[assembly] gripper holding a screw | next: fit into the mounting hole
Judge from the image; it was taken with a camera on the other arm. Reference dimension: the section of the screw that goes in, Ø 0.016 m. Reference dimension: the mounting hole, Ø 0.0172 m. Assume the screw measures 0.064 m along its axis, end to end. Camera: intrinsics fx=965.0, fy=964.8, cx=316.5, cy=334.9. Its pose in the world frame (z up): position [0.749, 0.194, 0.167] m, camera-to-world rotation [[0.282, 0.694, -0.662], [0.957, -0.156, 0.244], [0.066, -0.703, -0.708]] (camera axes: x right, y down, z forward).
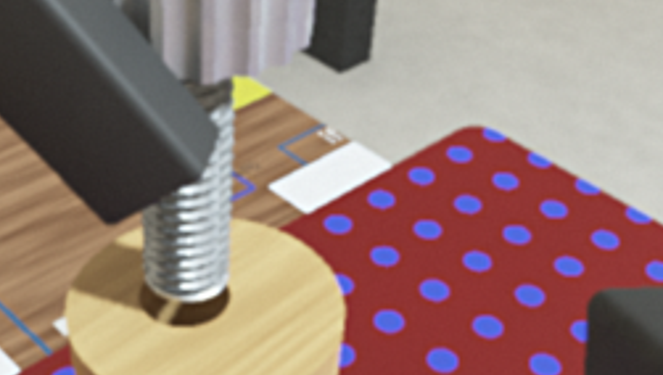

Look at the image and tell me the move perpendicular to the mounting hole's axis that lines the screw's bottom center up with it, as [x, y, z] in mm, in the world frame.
[0.8, -0.7, 0.0]
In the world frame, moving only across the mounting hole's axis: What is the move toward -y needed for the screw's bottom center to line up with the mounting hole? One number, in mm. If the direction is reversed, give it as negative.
1
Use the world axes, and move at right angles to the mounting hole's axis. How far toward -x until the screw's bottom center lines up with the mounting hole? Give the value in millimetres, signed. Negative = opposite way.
-1
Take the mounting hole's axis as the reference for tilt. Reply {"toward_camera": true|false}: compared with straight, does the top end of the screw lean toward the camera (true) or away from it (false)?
{"toward_camera": false}
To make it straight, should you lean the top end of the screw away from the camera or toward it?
toward
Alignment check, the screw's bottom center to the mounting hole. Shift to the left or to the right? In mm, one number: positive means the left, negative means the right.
1
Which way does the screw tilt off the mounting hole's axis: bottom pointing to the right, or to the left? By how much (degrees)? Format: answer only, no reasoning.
1 degree left
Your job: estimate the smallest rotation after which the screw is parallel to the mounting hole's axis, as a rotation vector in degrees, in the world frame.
[2, 2, 0]
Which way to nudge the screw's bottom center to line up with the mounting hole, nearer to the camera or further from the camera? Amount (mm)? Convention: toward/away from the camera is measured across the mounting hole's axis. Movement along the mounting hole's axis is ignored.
1 mm nearer
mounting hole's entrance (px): (184,295)
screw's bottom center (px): (186,275)
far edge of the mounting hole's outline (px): (183,265)
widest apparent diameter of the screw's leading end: 79 px
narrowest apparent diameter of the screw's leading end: 50 px
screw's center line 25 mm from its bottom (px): (185,160)
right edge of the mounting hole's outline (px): (230,293)
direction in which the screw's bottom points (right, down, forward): [-0.08, 0.73, 0.68]
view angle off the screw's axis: 50 degrees
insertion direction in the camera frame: [-0.07, 0.70, 0.71]
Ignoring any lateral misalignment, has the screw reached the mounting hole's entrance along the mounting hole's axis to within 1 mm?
no
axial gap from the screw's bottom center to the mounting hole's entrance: 4 mm
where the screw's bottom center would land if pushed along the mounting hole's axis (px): (187,292)
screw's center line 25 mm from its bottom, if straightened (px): (182,163)
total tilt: 3 degrees
